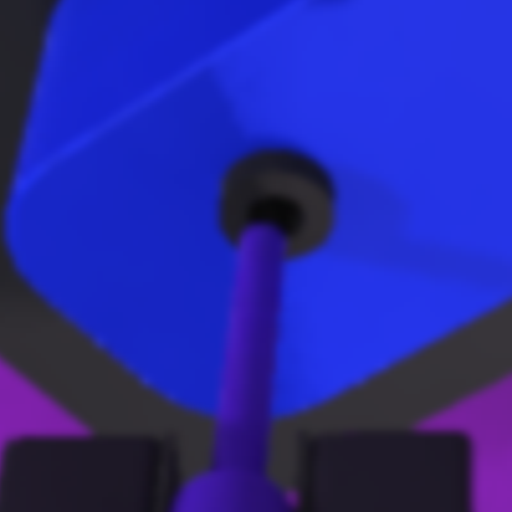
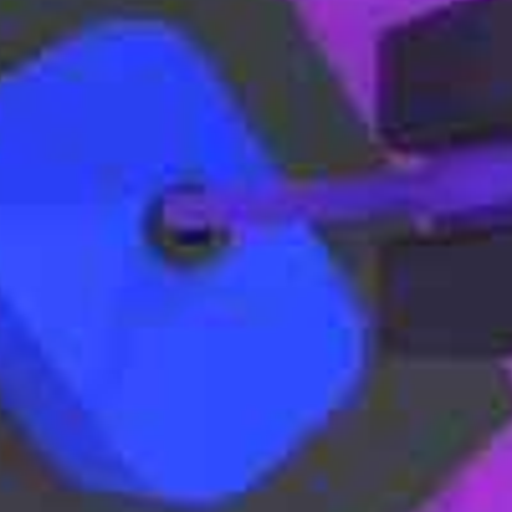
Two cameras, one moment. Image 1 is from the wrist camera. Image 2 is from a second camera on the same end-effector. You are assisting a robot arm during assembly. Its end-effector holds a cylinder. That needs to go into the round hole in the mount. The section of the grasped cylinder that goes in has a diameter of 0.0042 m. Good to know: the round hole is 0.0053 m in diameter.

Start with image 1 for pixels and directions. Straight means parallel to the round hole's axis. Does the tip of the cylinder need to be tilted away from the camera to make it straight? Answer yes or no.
no
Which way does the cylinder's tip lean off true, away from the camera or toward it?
Away
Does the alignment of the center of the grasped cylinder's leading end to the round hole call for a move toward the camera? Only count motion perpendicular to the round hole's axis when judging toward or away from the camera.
yes
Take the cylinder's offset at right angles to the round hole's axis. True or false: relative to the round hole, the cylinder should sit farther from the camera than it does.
False
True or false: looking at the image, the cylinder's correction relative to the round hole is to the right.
True
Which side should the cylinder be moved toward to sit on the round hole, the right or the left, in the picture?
right
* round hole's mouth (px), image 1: (276,217)
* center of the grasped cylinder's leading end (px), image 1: (263,245)
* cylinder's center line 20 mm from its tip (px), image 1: (251,351)
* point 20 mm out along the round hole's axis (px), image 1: (264,372)
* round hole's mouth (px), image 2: (194,225)
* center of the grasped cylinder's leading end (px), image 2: (176,213)
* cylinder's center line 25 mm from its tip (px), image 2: (315,201)
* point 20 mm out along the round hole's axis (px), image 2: (266,210)
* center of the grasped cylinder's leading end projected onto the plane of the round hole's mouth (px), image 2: (174,213)
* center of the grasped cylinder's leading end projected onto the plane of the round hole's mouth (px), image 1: (263,240)
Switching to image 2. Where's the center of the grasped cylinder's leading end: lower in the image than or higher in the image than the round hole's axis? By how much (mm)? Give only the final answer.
2.0 mm higher
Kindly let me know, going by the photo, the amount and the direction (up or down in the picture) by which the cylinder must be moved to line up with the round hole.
Down, 2.0 mm
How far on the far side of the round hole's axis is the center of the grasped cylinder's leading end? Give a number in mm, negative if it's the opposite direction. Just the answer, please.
-2.3
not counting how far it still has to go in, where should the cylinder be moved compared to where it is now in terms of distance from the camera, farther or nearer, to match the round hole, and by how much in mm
farther, 2.3 mm
